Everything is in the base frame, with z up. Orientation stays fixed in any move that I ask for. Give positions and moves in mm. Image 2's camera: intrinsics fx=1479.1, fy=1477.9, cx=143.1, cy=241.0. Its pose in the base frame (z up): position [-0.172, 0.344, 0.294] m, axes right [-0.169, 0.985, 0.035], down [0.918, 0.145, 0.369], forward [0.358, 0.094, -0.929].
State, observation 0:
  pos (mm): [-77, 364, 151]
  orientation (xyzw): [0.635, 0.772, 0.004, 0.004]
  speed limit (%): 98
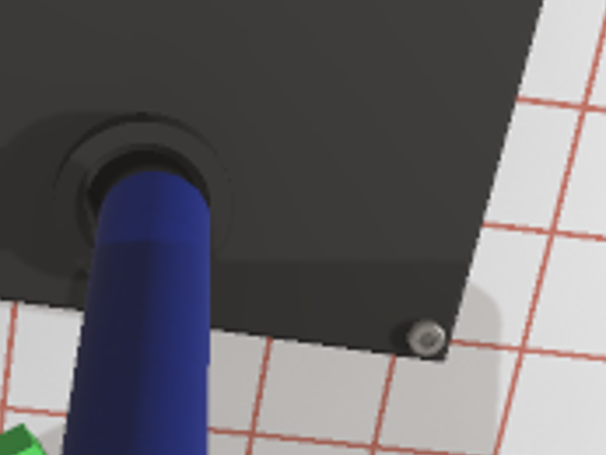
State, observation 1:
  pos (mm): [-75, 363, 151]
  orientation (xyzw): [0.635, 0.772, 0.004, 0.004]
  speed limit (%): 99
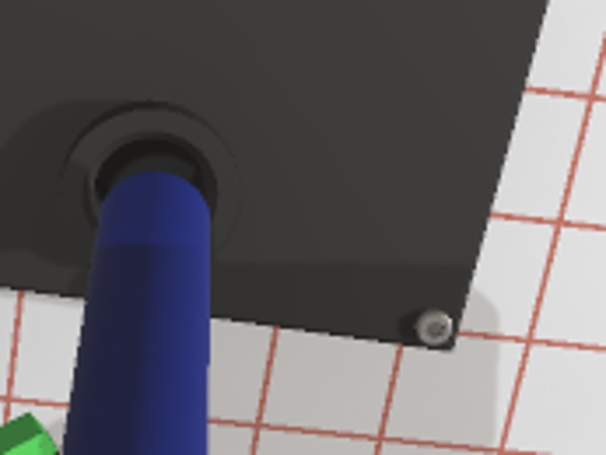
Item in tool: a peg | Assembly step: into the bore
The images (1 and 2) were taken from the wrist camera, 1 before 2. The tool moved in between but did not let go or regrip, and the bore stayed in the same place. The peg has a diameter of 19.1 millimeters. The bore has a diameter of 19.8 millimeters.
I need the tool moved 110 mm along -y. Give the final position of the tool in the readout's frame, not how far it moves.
[-75, 253, 151]
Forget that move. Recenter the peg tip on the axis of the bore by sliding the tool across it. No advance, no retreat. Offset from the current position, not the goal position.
[-2, -1, 0]
